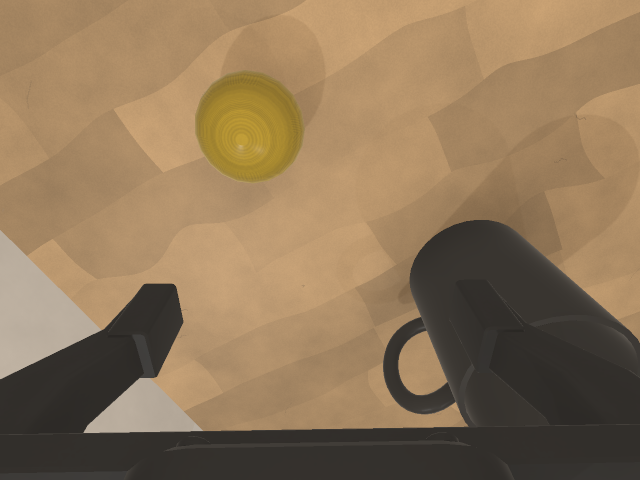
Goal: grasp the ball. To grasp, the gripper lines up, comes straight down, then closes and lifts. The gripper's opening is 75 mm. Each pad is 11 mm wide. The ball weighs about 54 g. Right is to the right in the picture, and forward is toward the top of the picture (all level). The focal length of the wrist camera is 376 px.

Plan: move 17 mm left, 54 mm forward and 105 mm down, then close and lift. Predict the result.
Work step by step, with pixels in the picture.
Open fingertips: (196, 73) and (358, 72)
Their height above the table: 38 mm
Way in: clear.
The fingers overlap it by 7 mm from their tips.
They only catch its edge, so the first finger pushes it aside.
Answer: A finger catches its edge, and pushes it aside.
